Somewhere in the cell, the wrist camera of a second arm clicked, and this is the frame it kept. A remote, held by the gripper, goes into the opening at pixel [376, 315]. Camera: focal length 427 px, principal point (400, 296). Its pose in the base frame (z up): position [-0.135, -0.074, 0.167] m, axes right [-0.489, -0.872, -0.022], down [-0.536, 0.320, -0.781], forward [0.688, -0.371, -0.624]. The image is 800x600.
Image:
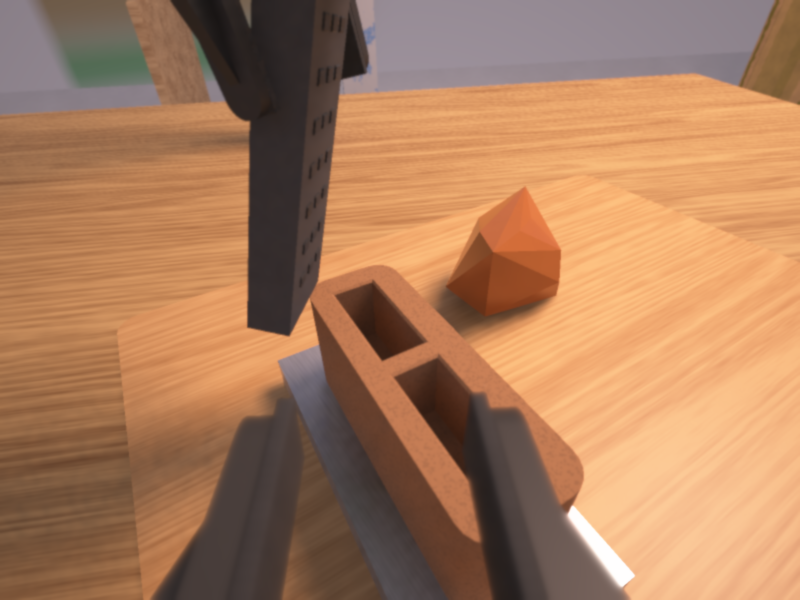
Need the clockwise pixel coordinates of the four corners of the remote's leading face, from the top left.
(283, 273), (318, 281), (289, 337), (246, 328)
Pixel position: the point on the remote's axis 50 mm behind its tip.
(295, 166)
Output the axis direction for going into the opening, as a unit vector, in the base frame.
[0.00, 0.00, -1.00]
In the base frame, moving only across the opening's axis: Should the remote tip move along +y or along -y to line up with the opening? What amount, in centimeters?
-y, 2.68 cm
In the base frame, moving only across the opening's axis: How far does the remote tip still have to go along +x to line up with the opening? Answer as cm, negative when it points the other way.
-1.92
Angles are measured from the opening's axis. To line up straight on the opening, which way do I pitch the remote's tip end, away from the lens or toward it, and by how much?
Away from the lens, 3.7°
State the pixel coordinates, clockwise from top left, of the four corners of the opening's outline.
(333, 293), (371, 280), (424, 341), (381, 359)
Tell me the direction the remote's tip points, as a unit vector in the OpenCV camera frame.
[-0.20, 0.83, 0.52]
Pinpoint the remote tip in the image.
(286, 302)
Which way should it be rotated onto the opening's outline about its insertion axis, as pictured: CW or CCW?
CCW
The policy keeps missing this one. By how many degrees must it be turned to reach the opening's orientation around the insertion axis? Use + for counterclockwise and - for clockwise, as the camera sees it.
34.9°
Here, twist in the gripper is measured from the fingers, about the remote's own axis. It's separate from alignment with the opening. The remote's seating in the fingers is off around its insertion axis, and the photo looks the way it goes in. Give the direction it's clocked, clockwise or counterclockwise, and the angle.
counterclockwise, 18.0°
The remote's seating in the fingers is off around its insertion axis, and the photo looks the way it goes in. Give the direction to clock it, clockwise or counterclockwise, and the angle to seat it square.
clockwise, 18.0°
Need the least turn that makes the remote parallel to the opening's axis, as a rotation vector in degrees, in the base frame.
[-14, 0, 0]
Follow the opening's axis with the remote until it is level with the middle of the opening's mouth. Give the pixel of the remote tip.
(288, 310)
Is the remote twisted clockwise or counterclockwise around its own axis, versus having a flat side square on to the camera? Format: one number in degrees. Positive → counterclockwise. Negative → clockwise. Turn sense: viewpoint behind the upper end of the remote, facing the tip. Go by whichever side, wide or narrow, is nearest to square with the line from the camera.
-15.3
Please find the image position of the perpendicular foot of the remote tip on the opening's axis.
(375, 307)
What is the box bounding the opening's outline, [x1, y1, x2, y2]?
[333, 280, 424, 359]
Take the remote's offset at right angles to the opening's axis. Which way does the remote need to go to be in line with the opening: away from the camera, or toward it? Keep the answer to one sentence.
It needs to go toward the camera.
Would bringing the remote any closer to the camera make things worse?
No
